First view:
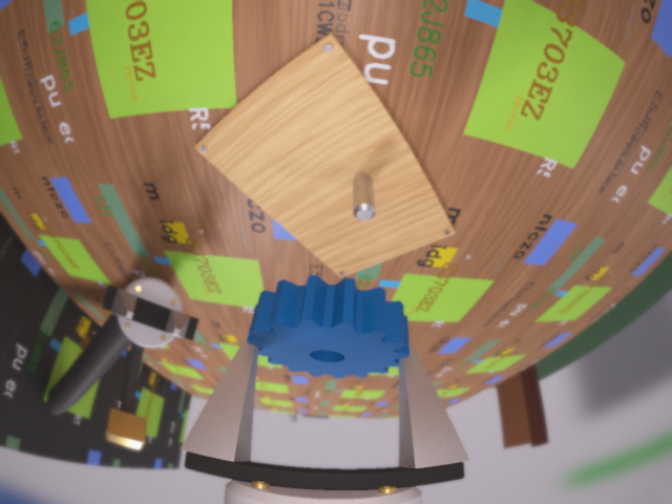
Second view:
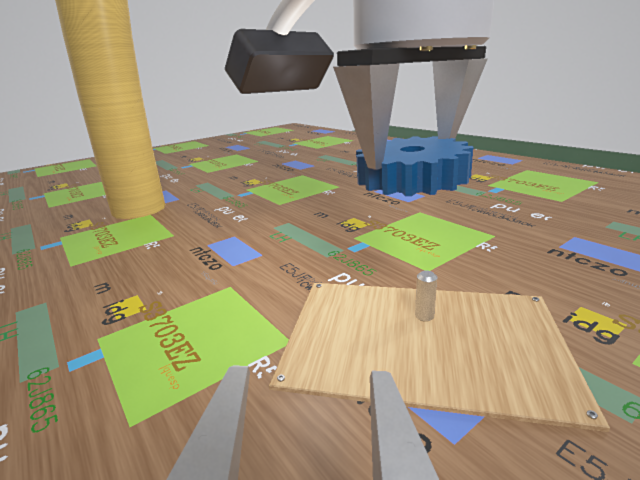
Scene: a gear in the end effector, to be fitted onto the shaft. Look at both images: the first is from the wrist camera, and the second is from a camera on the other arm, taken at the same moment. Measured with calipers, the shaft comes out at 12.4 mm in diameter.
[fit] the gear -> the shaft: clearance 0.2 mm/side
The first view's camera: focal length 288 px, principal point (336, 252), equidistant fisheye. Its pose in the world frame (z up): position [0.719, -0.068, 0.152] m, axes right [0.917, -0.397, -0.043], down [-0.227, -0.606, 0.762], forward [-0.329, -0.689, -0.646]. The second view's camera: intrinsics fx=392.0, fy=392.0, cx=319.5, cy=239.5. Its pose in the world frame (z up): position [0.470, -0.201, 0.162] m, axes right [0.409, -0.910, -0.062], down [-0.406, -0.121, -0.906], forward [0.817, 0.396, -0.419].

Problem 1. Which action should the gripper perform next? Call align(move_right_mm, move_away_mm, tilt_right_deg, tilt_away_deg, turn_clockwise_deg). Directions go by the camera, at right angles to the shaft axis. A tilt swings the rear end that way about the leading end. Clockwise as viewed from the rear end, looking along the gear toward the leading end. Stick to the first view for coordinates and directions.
align(14.5, 4.0, 2, 1, 0)
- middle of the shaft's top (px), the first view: (364, 215)
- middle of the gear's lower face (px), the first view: (330, 319)
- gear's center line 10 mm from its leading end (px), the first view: (328, 343)
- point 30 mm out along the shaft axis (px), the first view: (366, 258)
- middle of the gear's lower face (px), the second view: (412, 177)
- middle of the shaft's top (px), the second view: (427, 273)
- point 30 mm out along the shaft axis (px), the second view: (429, 229)
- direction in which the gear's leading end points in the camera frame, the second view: [0.09, 0.90, 0.43]
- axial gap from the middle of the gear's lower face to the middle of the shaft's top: 64.4 mm
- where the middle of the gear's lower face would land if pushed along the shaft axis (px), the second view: (408, 281)
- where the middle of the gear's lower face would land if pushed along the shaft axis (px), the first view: (337, 209)
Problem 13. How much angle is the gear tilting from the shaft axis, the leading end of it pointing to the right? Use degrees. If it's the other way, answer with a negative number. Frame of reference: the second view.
1
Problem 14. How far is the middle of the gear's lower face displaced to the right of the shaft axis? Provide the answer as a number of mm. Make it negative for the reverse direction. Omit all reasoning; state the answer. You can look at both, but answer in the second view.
-11.0
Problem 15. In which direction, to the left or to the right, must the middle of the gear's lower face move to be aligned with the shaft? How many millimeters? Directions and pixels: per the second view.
11.0 mm right
